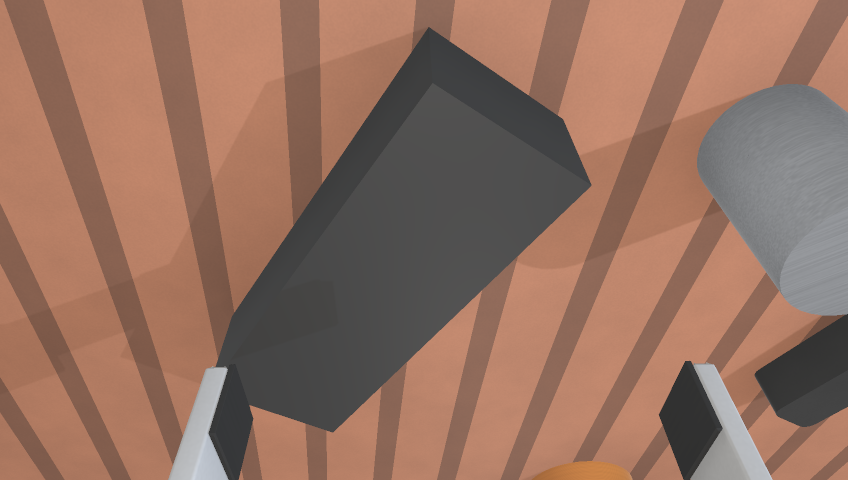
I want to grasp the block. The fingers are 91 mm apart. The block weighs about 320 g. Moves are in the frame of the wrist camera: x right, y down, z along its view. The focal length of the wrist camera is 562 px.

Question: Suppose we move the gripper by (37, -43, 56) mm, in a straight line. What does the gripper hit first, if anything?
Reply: The block

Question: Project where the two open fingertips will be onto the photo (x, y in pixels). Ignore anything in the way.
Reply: (421, 206) and (709, 205)

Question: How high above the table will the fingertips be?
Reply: 32 mm

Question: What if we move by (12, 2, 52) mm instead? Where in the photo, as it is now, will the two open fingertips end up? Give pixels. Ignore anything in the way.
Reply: (339, 350) and (635, 348)

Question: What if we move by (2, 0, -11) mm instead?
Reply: (239, 407) and (706, 403)

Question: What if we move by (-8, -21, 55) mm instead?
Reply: (276, 275) and (568, 274)

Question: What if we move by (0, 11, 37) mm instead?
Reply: (287, 394) and (611, 392)

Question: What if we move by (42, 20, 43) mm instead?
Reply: (436, 421) and (748, 418)

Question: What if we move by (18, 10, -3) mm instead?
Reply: (325, 447) and (761, 442)
